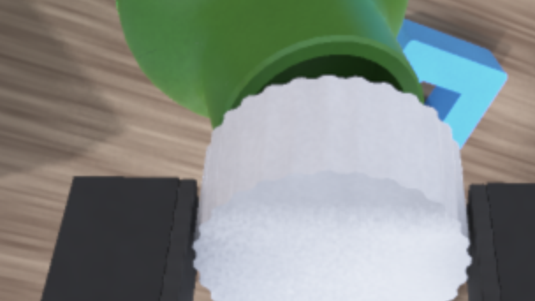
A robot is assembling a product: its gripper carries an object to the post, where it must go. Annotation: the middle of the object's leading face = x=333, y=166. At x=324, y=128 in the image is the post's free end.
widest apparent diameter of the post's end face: 206 px
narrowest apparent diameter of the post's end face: 158 px
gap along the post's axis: 7.2 mm
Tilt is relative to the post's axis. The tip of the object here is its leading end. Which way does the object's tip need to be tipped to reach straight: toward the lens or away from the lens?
Away from the lens, by 4°.
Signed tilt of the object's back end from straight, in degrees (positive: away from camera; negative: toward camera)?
+4°
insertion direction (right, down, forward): [-0.26, -0.44, 0.86]
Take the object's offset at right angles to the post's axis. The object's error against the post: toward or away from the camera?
Away
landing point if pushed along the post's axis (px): x=320, y=134
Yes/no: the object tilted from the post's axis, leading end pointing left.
no
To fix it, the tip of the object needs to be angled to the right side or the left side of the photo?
It needs to be angled to the left side.
